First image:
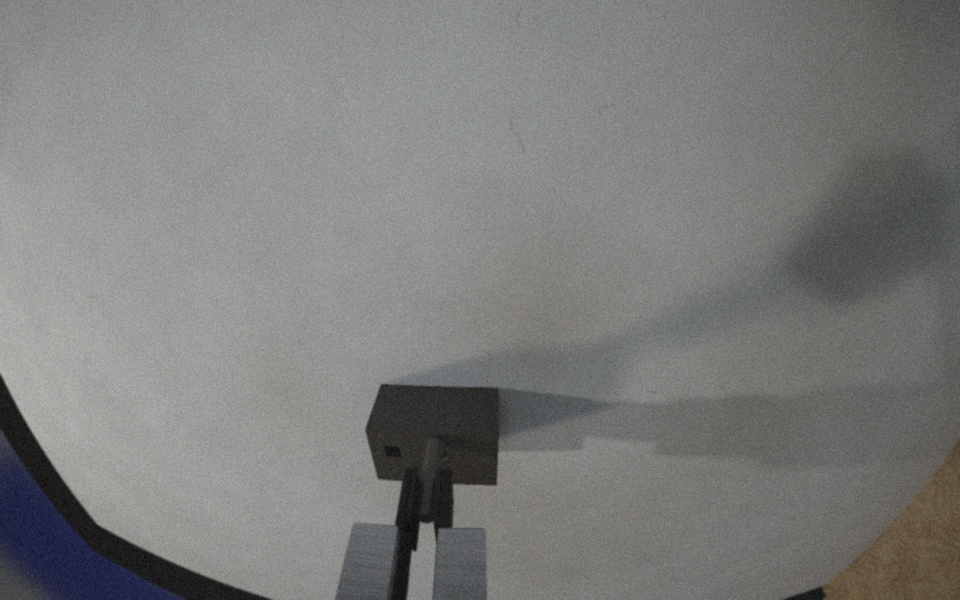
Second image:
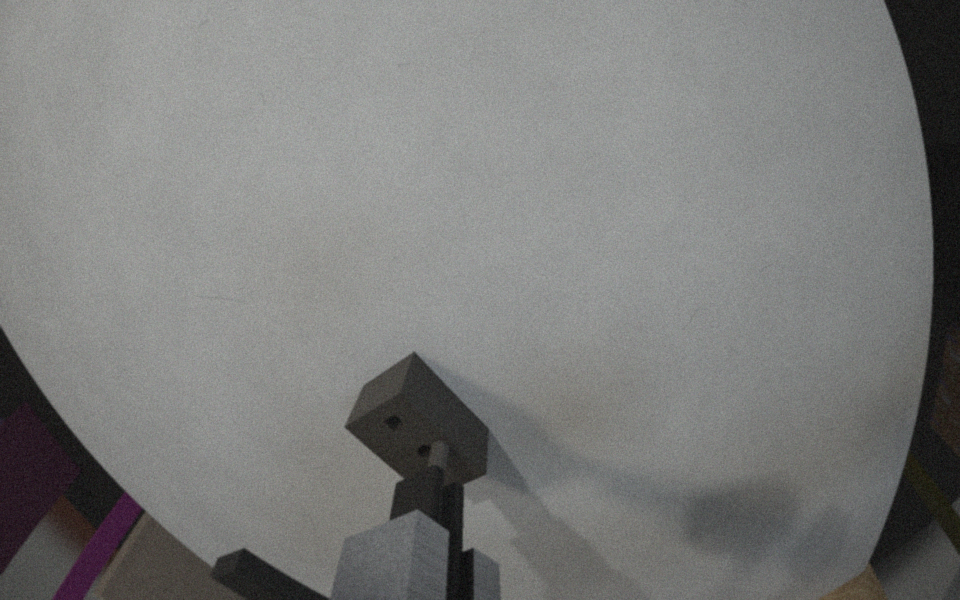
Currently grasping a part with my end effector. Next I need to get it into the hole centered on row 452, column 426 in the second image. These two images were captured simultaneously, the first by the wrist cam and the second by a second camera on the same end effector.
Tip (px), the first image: (435, 443)
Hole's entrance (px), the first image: (438, 454)
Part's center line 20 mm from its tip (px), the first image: (430, 482)
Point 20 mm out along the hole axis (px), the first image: (433, 492)
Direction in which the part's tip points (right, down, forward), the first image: [0.03, -0.48, 0.88]
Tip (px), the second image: (440, 446)
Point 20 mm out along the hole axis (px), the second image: (419, 489)
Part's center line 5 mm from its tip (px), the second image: (438, 455)
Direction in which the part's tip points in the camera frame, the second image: [0.06, -0.44, 0.90]
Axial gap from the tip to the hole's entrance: 1.2 mm
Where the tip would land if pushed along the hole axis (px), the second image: (440, 444)
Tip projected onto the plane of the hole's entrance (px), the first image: (436, 441)

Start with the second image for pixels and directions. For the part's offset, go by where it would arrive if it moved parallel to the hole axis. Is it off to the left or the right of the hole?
right

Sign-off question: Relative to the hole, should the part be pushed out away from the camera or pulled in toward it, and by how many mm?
Out away from the camera, 6.4 mm

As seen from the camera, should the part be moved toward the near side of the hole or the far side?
far

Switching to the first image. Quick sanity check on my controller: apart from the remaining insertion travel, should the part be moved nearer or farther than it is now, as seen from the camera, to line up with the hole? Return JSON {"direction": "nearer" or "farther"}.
{"direction": "farther"}
